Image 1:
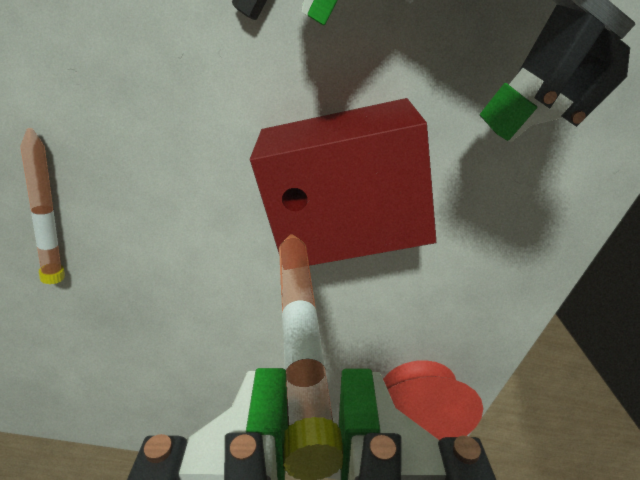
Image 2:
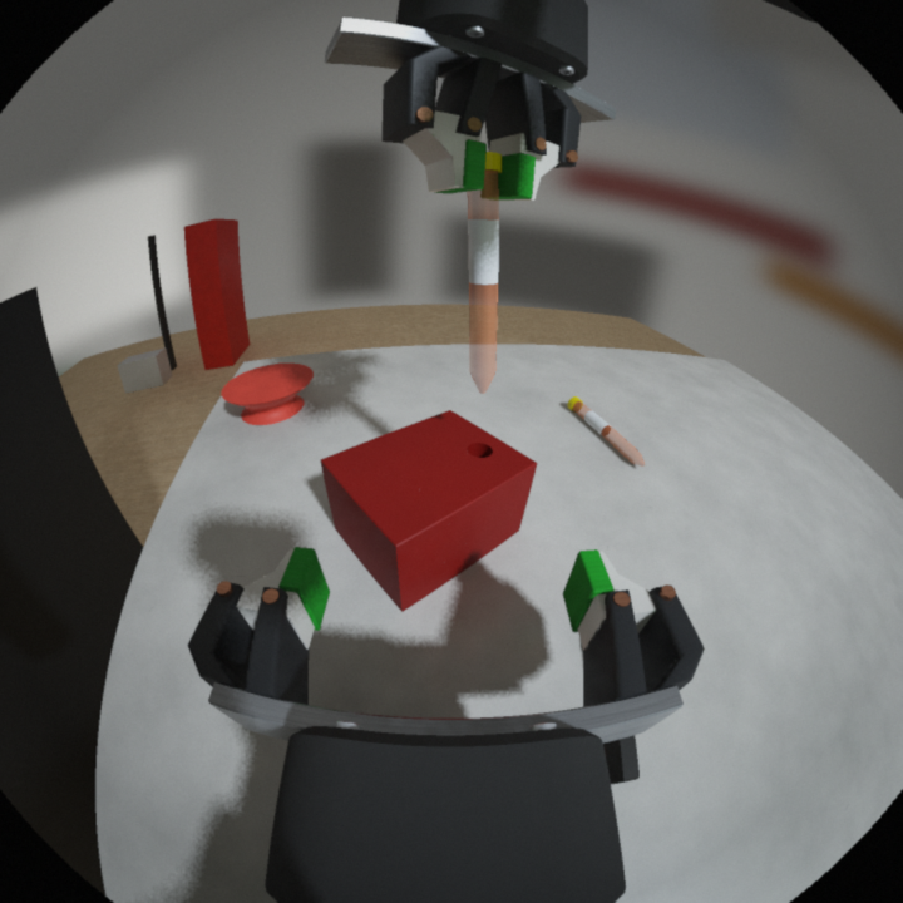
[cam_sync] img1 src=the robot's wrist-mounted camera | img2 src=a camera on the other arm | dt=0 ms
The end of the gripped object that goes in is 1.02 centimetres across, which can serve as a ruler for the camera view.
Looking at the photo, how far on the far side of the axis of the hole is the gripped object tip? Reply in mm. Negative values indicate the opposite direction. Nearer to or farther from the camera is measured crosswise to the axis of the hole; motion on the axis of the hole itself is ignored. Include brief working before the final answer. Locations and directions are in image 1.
Image 1: tip at (291, 237), hole at (294, 199)
Image 2: tip at (482, 392), hole at (479, 450)
Let g be the gap along the axis, d the offset away from image 1's camera, and s the offset to the right in image 1
s ≈ 0.3 mm
In image 1 it looks 14.6 mm out along the axis: 0.43 g + 0.9 d = 14.6
In image 2 it looks 23.5 mm out along the axis: 0.82 g + 0.49 d - 0.29 s = 23.5
Solving: g = 26.7 mm, d = 3.5 mm
Answer: 3.5

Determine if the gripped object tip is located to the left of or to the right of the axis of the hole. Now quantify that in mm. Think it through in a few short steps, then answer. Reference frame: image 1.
Tip at (291, 237), hole at (294, 199)
Gap along the axis ≈ 26.7 mm
Pushed straight in, it lands at (294, 206)
Its miss has a component of 0.7 px to the right
Scale that way ≈ 2.28 px/mm
Offset = 0.7 / 2.28 = 0.3 mm
Answer: Right, 0.3 mm
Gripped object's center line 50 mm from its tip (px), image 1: (300, 325)
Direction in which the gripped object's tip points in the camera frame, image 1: [-0.11, -0.51, 0.85]
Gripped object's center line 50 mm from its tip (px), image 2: (483, 268)
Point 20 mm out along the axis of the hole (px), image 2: (485, 410)
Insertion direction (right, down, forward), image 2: [-0.06, 0.82, 0.58]
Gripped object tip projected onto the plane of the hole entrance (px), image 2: (476, 446)
